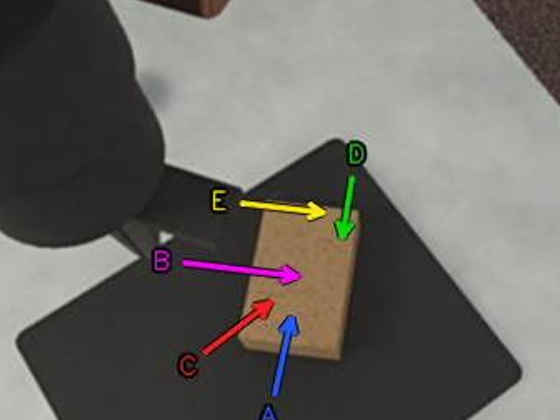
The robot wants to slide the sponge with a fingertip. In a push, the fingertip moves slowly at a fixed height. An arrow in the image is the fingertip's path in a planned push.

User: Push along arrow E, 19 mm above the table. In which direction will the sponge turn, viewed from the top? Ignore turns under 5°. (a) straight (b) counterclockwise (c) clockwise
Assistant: c
